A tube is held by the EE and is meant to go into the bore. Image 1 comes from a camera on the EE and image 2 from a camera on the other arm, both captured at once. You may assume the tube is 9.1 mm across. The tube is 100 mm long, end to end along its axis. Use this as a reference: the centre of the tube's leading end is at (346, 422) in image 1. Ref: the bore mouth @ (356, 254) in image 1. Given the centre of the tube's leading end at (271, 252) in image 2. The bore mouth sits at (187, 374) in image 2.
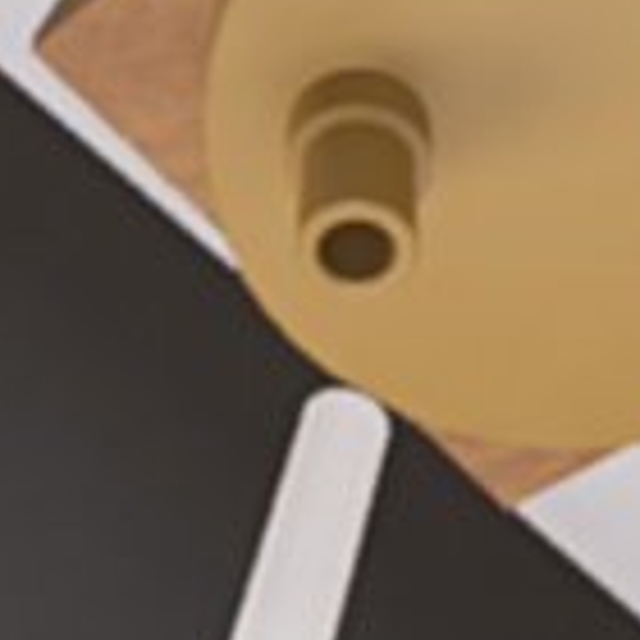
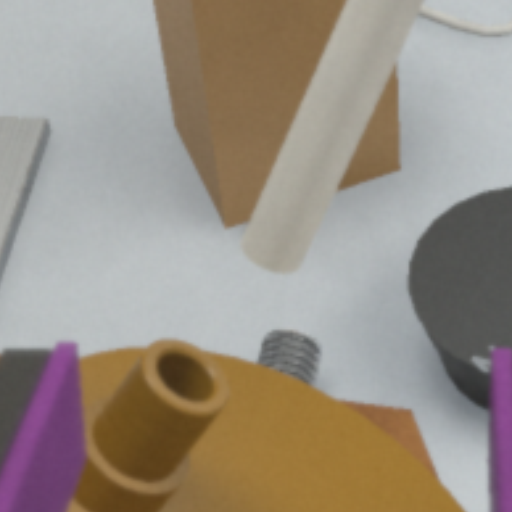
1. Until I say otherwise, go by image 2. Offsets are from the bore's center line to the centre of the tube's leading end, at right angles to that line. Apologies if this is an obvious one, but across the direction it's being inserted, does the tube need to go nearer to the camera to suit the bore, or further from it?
further
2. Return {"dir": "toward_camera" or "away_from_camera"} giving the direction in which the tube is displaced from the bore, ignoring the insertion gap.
{"dir": "toward_camera"}
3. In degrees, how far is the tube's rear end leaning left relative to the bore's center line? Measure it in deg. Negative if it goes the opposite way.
10
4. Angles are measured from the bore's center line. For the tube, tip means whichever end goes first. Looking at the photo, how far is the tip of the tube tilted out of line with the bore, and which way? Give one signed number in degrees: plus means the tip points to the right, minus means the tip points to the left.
10°
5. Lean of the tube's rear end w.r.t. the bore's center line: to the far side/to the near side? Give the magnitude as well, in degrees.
Far side, 1 degree
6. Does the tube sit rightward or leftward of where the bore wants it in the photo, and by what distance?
Leftward, 1 mm
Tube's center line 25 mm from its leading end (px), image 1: (297, 588)
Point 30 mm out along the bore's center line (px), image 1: (353, 430)
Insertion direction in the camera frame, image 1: [0.00, -0.77, 0.64]
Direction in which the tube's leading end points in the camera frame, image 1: [0.18, -0.74, 0.65]
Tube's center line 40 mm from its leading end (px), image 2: (379, 14)
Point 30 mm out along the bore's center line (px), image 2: (289, 238)
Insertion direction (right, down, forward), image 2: [-0.55, 0.70, 0.46]
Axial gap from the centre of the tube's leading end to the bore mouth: 27 mm
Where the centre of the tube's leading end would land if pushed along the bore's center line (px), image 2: (179, 376)
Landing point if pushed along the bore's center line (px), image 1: (349, 263)
